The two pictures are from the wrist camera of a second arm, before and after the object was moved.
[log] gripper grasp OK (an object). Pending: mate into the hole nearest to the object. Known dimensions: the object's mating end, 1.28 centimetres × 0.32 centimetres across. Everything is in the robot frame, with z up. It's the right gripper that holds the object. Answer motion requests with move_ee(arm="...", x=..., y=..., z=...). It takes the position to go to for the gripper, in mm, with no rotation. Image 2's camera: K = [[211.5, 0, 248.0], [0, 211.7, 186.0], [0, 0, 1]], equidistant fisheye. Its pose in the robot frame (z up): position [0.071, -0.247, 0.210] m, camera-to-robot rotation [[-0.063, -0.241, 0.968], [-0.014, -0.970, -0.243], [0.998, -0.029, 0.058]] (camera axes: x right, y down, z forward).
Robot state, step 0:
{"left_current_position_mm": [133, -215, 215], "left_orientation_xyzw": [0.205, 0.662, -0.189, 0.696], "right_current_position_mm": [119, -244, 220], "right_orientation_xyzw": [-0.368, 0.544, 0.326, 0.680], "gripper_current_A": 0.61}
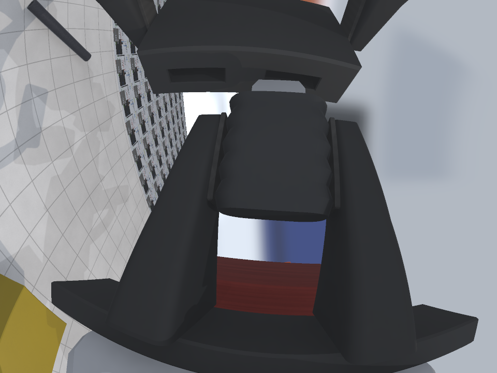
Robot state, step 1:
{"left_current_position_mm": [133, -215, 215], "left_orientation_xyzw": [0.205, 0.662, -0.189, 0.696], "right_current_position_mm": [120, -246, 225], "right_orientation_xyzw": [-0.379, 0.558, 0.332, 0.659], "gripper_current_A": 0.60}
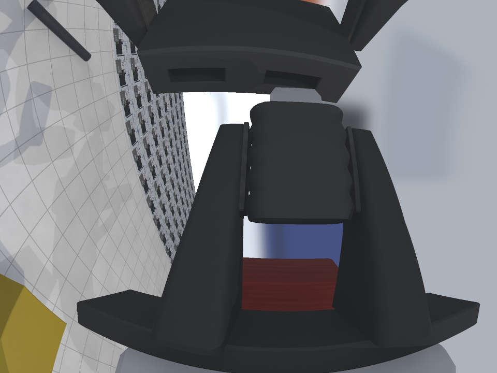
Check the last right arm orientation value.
[-0.379, 0.558, 0.332, 0.659]
